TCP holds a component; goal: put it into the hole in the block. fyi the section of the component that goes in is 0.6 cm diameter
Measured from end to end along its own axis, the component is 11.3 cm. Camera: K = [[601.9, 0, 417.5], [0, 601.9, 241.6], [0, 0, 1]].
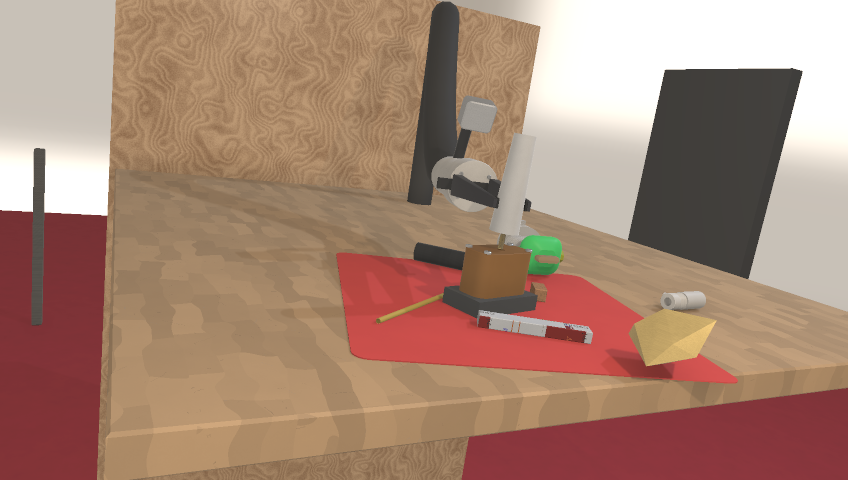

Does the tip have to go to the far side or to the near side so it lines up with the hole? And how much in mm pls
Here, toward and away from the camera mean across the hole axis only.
Hard to tell from this view: probably between 18 mm to the near side and 4 mm to the far side. I'd look again from closer, or from another side.
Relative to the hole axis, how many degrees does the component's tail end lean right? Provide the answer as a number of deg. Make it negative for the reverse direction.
3
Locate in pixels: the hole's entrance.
(501, 249)
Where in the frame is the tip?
(500, 248)
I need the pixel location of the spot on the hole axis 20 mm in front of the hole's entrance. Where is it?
(504, 229)
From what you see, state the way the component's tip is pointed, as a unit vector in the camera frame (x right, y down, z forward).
[-0.19, 0.96, 0.19]
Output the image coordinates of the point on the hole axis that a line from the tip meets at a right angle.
(501, 249)
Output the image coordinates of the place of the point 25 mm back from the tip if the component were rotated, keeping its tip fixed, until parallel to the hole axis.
(504, 223)
